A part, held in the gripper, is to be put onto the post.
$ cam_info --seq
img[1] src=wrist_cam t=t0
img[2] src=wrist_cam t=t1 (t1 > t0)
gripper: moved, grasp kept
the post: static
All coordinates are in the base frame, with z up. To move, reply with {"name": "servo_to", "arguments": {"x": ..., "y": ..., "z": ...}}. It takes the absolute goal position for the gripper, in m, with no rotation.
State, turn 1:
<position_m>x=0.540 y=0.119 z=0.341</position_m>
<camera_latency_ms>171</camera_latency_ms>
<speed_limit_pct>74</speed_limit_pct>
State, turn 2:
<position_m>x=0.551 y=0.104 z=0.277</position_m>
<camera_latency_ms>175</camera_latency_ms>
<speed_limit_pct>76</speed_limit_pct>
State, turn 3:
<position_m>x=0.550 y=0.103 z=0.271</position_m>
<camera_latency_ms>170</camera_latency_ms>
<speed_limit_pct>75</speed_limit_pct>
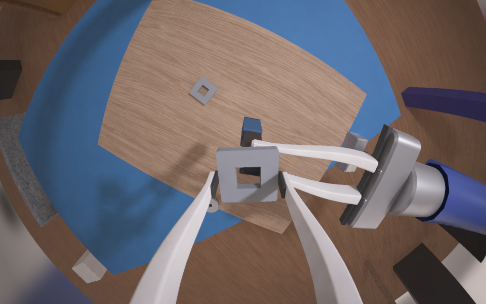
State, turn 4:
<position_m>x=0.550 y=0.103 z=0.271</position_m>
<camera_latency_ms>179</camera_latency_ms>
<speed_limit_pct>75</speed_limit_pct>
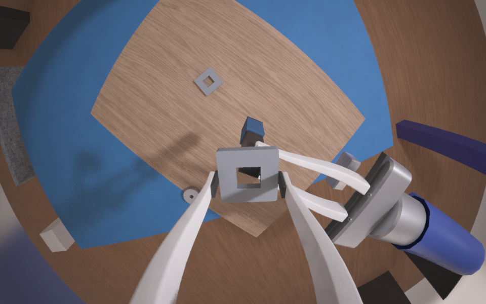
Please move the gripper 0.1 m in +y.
{"name": "servo_to", "arguments": {"x": 0.550, "y": 0.203, "z": 0.271}}
